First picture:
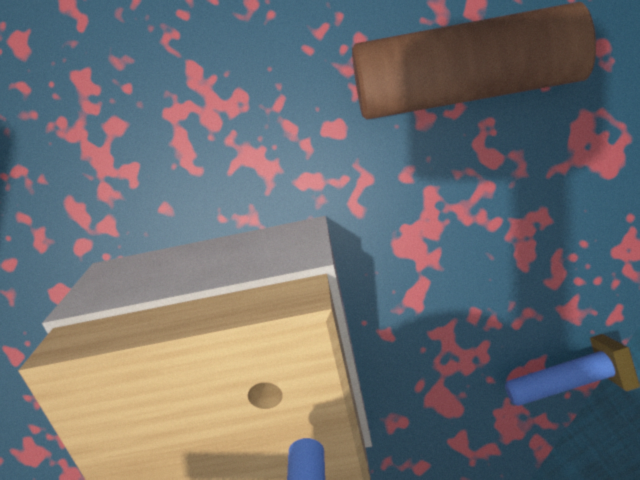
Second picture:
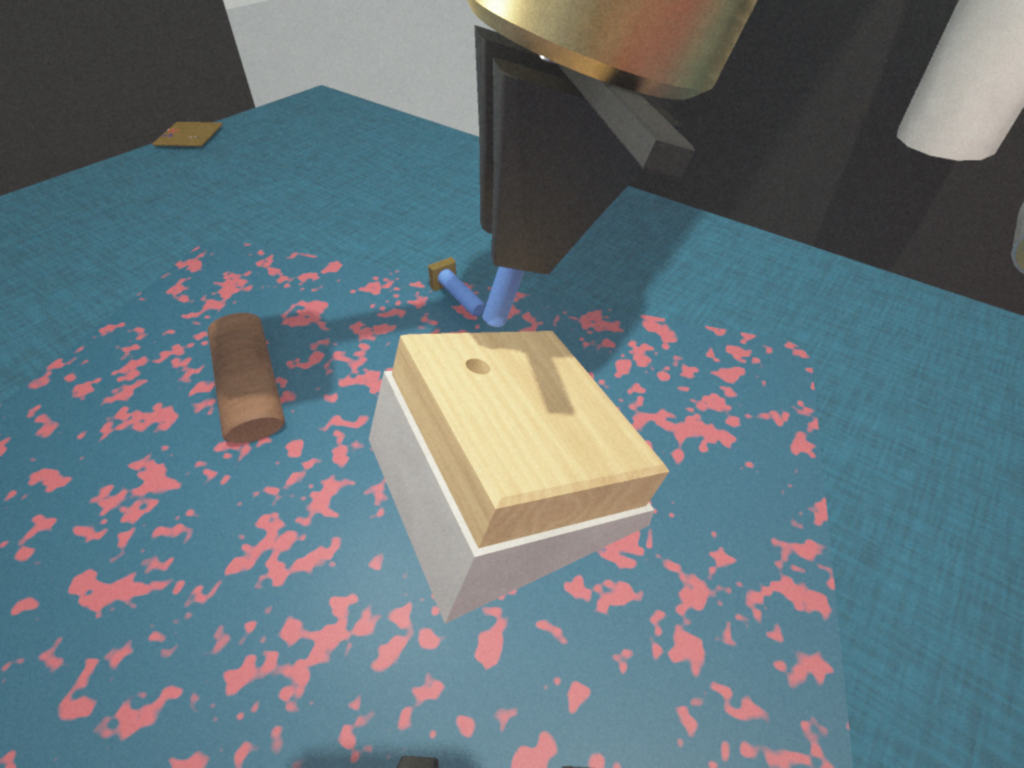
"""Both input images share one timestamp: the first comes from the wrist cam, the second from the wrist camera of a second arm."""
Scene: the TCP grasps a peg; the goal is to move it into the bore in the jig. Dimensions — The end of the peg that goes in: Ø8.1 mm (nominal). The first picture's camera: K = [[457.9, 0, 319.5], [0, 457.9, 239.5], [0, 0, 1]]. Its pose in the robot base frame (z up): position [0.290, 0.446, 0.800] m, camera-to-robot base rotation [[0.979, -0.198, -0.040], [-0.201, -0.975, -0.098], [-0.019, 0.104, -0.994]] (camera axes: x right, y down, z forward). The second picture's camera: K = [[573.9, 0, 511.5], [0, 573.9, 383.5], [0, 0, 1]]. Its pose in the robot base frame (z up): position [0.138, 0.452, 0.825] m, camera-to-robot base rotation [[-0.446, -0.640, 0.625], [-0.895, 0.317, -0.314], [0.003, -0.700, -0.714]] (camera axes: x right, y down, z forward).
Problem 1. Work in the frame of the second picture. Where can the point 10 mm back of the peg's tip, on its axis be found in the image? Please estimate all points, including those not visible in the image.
(502, 296)

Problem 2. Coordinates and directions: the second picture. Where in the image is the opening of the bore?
(478, 366)

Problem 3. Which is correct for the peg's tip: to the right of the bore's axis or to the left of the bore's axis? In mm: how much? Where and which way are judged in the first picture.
10.0 mm right

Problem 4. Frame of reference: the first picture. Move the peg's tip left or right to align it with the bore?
left

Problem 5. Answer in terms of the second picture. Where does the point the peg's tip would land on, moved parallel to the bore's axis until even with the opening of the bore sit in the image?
(483, 349)

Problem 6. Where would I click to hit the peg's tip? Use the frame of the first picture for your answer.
(306, 447)

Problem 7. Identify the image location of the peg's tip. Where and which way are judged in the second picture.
(493, 321)

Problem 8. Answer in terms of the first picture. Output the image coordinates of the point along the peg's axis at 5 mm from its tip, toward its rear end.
(306, 466)

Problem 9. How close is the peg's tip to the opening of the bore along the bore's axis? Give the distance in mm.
11.7 mm

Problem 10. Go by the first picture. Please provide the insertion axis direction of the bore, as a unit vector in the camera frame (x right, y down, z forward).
[-0.05, -0.42, 0.91]

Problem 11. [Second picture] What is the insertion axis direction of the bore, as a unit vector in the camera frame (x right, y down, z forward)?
[-0.30, 0.76, 0.57]

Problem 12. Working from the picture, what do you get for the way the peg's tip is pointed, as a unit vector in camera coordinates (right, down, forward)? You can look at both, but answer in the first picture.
[-0.02, -0.42, 0.91]

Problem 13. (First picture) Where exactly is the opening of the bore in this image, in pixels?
(265, 395)

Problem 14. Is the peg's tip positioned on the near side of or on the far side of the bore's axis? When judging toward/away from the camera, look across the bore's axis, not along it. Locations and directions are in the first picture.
far side

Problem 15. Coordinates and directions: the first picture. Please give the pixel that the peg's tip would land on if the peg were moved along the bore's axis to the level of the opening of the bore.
(305, 408)

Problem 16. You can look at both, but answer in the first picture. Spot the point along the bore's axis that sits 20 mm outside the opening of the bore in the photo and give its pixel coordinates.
(259, 467)

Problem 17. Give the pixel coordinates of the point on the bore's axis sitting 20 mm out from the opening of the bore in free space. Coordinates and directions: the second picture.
(494, 315)
